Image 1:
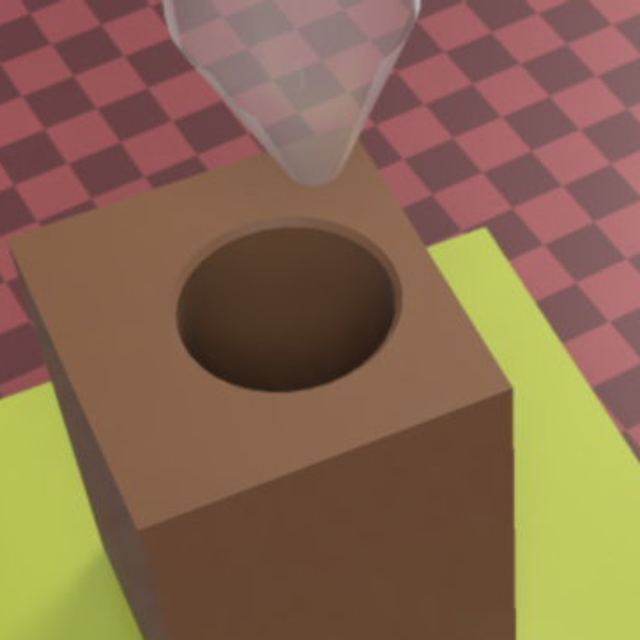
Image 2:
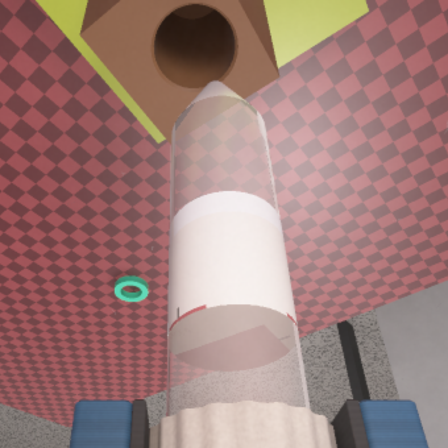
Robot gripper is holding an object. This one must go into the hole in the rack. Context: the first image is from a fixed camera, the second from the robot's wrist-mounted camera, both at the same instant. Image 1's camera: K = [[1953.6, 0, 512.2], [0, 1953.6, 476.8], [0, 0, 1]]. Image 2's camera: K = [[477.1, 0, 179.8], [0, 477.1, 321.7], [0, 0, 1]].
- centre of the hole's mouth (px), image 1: [285, 302]
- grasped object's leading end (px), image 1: [314, 164]
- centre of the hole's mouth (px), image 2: [194, 50]
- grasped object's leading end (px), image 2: [215, 91]
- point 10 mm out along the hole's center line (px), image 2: [195, 65]
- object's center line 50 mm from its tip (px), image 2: [222, 201]
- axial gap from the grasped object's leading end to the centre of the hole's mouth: 25 mm
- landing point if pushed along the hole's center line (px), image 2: [212, 50]
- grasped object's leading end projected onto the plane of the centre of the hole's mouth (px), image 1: [331, 307]
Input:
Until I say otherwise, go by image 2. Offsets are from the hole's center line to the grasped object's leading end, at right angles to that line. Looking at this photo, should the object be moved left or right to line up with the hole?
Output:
It should be moved left.
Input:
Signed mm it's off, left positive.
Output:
-6 mm
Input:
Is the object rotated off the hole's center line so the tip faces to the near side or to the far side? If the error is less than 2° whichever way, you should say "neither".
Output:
neither
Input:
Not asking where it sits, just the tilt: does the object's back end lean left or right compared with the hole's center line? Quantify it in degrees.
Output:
0°
